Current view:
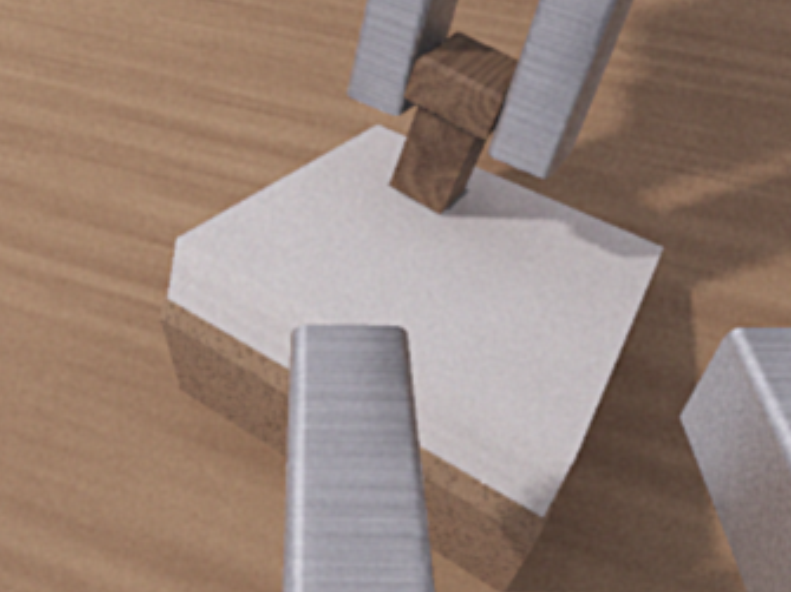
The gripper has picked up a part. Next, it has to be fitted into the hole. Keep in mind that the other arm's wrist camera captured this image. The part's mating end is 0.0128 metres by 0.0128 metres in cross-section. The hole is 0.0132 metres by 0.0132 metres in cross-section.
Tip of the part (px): [426, 188]
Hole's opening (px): [432, 187]
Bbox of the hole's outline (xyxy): [393, 167, 470, 210]
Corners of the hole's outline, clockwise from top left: [393, 184], [417, 167], [470, 190], [448, 210]
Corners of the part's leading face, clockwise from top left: [387, 186], [414, 162], [464, 190], [439, 216]
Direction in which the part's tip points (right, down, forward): [-0.22, 0.75, 0.63]
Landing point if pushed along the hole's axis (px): [424, 194]
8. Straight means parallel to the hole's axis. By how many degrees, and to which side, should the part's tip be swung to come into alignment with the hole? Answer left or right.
4 degrees, right
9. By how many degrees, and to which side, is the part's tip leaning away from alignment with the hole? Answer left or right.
4 degrees, left
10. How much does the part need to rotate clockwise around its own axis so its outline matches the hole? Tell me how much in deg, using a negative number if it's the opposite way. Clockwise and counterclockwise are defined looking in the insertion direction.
0
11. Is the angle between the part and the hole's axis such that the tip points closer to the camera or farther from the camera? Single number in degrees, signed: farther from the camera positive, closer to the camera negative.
9
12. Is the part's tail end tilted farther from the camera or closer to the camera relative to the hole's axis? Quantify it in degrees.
9° closer
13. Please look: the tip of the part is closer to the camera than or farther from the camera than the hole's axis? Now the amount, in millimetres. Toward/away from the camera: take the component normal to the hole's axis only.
5 mm closer
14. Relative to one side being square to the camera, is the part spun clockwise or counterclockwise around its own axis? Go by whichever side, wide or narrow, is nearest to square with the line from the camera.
Clockwise
